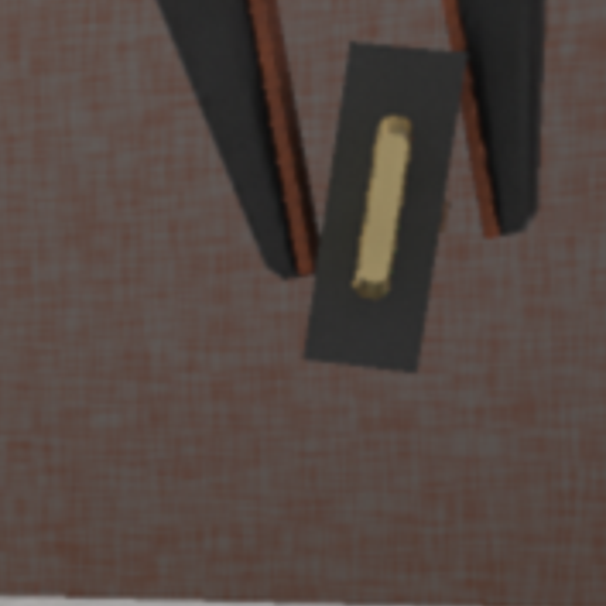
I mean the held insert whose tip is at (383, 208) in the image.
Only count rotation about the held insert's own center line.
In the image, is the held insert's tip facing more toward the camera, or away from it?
toward

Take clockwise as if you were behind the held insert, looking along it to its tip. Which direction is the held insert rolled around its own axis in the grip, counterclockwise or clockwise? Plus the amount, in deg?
19° counterclockwise
